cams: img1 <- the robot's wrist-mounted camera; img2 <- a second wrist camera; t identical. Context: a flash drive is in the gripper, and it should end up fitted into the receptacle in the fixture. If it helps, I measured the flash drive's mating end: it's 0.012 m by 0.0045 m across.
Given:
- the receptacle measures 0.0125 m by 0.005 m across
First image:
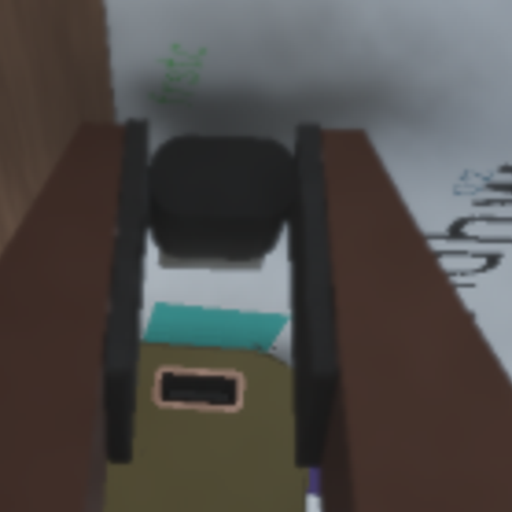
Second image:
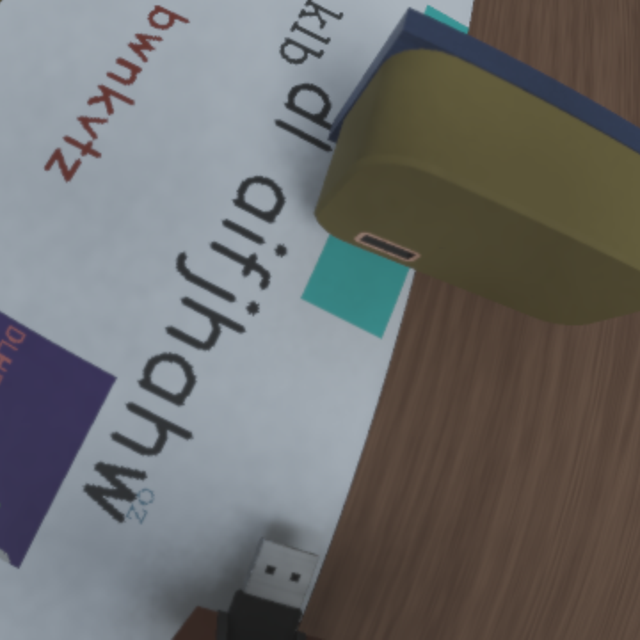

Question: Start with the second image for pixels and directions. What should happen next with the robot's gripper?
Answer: Tilt the flash drive's tail end 6 degrees to the far side, pivoting on its leading end. Twist it 3 degrees clockwise, as seen from its tail end. Then guide it straight in.
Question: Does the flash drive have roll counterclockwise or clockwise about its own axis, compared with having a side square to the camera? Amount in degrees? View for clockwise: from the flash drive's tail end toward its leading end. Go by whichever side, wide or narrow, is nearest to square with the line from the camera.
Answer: Clockwise, 14 degrees
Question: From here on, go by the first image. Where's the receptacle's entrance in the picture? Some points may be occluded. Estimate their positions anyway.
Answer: x=198, y=389
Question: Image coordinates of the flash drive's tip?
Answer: x=210, y=251
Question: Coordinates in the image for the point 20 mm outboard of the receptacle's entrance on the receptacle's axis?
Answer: x=201, y=358
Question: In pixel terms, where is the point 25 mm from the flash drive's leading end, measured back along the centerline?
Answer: x=221, y=190
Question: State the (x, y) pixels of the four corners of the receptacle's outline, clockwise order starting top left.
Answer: x=161, y=372, x=238, y=377, x=236, y=406, x=159, y=400
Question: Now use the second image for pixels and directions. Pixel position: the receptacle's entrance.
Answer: x=387, y=247
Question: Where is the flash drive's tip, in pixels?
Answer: x=289, y=546
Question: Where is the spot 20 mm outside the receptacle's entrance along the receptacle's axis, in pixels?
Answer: x=362, y=332
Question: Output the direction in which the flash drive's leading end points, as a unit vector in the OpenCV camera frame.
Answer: [0.34, -0.83, 0.44]
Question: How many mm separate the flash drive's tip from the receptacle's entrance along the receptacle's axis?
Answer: 67.4 mm
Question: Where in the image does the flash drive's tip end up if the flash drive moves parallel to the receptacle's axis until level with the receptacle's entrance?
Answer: x=387, y=247
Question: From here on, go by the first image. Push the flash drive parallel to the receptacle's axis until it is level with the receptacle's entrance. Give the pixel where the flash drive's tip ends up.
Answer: x=198, y=388
